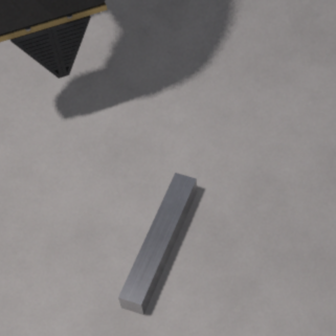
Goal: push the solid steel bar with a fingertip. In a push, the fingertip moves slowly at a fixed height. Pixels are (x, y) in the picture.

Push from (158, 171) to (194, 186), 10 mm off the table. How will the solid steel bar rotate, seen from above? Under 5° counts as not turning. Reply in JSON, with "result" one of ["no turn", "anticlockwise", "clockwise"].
{"result": "clockwise"}
